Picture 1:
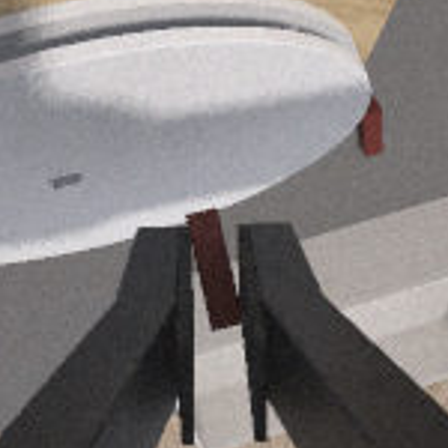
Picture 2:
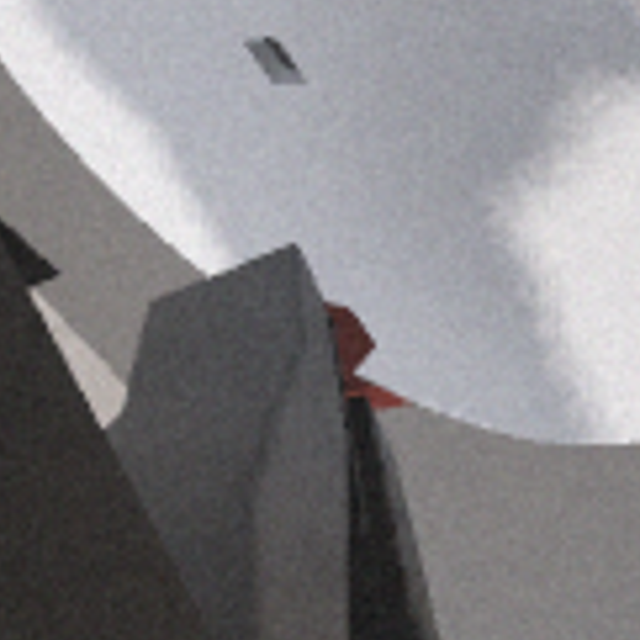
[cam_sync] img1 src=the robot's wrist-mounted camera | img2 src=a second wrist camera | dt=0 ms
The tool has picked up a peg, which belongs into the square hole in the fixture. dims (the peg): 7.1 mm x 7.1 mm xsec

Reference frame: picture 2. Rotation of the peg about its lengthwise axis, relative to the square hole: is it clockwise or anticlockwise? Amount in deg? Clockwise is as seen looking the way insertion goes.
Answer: Unclear from this view: somewhere between 7° clockwise and 29° anticlockwise. A closer look or another angle would help.
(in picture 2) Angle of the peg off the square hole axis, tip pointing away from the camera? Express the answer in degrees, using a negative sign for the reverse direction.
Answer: -2
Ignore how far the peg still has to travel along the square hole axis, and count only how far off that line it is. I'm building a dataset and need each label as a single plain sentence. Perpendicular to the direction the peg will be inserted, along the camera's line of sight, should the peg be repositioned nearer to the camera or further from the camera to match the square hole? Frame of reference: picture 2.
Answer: It should be repositioned nearer to the camera.
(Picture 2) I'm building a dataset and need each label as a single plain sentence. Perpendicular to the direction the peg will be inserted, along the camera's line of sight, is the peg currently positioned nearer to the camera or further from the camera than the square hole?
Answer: It is positioned further from the camera.
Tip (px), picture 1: (201, 213)
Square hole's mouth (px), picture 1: (66, 180)
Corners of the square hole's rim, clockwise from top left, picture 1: (47, 180), (79, 172), (85, 181), (54, 189)
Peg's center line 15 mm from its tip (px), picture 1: (216, 279)
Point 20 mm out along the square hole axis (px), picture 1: (83, 261)
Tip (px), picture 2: (348, 323)
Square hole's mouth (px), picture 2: (274, 63)
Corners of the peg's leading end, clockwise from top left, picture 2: (318, 299), (351, 308), (378, 348), (345, 337)
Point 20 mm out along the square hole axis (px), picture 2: (178, 167)
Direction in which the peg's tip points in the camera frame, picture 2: [0.66, -0.64, 0.39]
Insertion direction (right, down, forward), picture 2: [0.60, -0.67, 0.43]
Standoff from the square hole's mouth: 18.4 mm
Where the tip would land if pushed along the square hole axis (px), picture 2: (426, 222)
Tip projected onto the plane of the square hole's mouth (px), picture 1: (180, 139)
